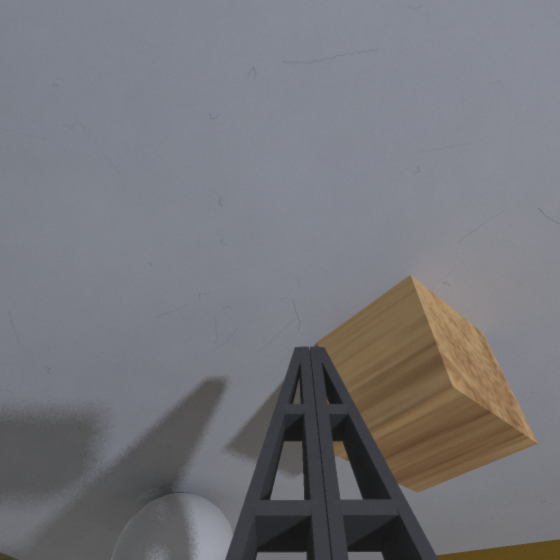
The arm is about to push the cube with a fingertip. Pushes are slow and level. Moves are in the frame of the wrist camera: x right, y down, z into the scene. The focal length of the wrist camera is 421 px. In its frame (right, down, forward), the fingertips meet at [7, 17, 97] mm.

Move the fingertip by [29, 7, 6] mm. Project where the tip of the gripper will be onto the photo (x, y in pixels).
[427, 377]

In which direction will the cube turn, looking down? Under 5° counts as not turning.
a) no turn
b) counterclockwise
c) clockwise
c
